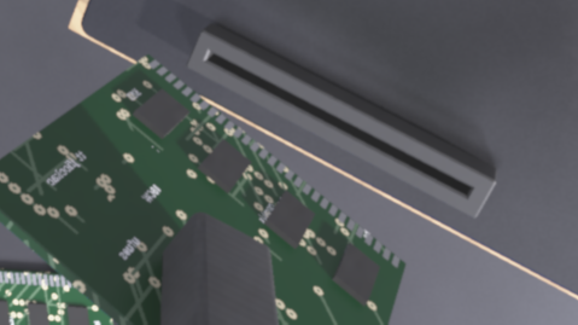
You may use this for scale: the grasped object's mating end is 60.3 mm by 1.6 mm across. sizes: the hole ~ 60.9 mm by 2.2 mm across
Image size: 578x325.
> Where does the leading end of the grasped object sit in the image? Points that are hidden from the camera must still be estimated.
(272, 159)
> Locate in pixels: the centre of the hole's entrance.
(334, 122)
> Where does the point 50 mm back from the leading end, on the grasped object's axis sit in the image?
(182, 284)
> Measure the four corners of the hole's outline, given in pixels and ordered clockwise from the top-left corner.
(211, 52), (469, 186), (464, 195), (207, 61)
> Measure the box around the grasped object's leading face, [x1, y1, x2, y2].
[148, 56, 402, 265]
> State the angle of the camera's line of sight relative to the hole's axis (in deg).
22°
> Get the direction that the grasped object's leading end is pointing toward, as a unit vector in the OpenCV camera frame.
[0.33, -0.21, 0.92]
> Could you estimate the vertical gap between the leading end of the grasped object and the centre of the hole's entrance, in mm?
30.0 mm
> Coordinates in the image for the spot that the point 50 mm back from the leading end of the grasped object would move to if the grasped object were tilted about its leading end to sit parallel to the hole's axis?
(182, 284)
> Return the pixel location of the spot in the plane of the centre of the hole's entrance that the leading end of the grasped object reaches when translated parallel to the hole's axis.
(307, 109)
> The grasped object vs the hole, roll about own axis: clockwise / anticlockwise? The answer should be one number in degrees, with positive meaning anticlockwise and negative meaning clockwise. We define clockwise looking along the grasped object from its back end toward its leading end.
-12
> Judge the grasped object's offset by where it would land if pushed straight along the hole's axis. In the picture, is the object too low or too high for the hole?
It's too high in the picture.
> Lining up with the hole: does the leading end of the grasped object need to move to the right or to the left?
right
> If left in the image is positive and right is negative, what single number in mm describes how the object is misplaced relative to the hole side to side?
+5.7 mm
